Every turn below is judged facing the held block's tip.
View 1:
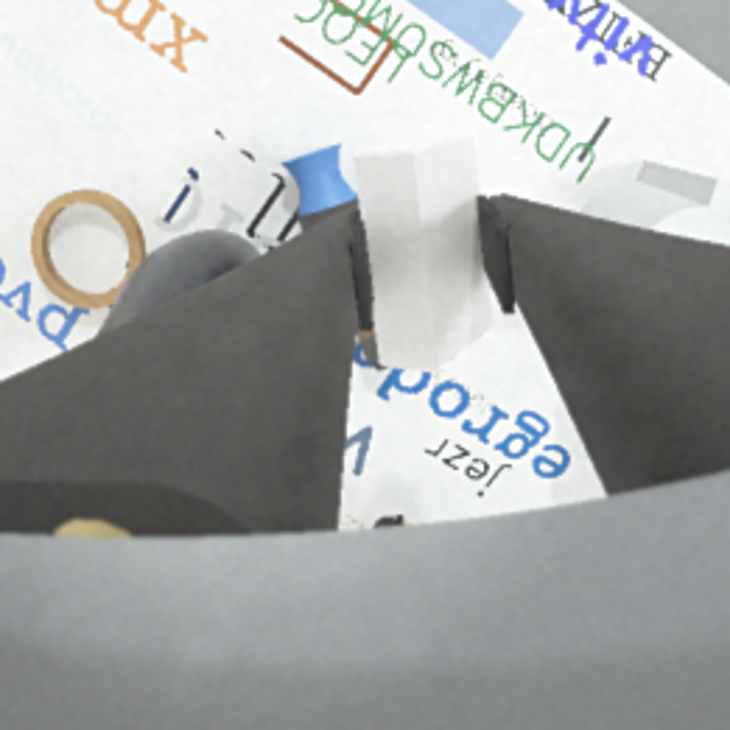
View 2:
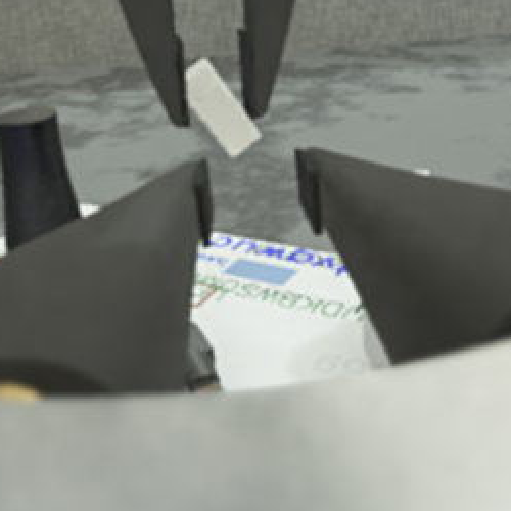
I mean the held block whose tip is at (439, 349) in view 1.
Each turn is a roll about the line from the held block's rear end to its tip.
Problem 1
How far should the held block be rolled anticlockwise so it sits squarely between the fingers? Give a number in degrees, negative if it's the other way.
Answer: -31.5
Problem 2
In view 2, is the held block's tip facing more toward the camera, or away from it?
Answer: toward
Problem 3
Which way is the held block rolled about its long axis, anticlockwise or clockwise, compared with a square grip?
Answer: anticlockwise
